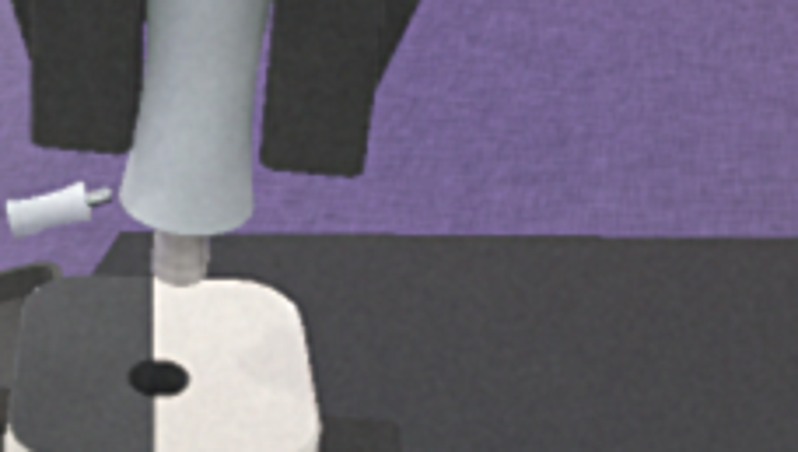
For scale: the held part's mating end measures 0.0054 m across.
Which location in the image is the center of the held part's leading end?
(178, 272)
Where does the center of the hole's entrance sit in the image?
(159, 378)
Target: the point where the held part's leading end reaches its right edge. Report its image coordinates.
(205, 274)
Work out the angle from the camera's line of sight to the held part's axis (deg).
58 degrees
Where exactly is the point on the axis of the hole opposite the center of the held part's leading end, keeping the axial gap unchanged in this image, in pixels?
(165, 295)
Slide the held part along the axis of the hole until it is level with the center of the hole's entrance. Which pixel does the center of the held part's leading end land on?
(172, 353)
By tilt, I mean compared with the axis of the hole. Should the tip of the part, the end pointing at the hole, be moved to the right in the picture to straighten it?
Yes
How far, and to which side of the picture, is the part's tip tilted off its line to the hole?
2° to the left
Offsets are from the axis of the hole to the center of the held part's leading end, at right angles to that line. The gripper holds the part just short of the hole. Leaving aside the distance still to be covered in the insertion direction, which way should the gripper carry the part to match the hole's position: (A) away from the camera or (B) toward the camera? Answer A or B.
B
